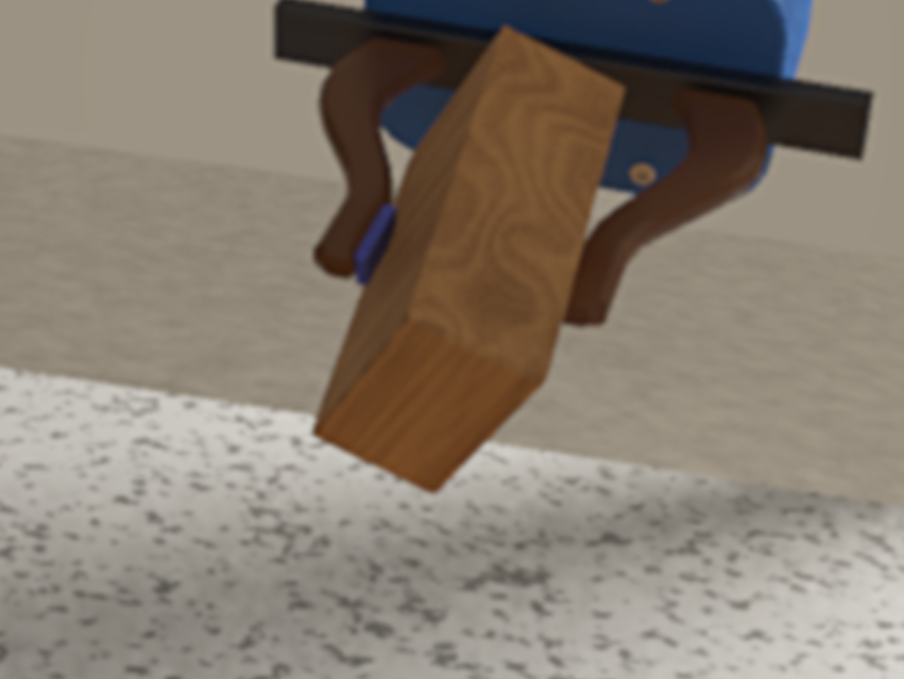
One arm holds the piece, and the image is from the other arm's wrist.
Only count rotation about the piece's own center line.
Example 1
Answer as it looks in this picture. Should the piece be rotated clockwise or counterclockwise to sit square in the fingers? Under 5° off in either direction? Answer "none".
Counterclockwise

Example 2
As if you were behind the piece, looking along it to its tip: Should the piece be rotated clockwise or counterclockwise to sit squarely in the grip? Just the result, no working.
Clockwise

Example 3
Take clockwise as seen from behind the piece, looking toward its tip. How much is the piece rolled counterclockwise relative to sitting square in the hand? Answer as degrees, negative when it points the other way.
27

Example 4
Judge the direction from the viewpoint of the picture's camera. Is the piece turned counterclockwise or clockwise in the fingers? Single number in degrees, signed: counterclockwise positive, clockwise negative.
-27
